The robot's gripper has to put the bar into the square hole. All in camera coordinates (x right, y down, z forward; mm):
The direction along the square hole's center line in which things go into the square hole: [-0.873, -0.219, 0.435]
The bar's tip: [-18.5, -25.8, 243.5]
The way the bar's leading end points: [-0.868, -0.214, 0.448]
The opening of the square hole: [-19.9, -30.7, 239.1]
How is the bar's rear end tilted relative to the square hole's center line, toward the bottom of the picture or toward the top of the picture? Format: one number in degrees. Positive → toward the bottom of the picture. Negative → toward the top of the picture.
0
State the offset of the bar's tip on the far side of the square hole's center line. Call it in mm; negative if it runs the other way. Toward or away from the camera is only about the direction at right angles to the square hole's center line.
+5
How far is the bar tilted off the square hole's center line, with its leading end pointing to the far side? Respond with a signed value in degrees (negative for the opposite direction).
+1
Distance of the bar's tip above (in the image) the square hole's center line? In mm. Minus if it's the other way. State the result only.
-5
